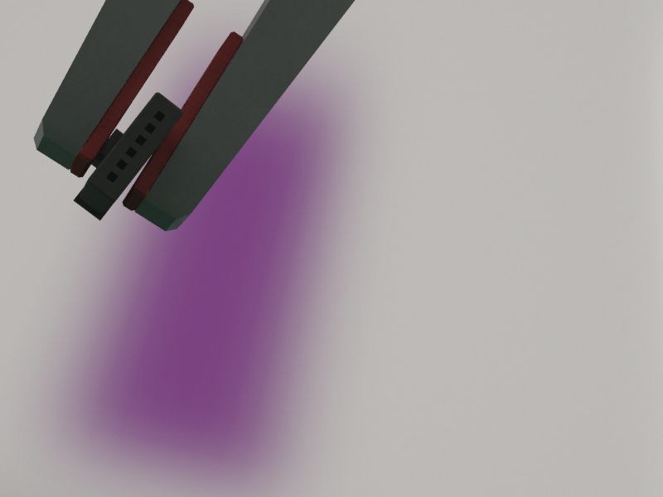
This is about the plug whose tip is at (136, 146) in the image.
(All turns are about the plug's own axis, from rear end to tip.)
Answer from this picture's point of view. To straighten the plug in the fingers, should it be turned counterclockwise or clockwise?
counterclockwise
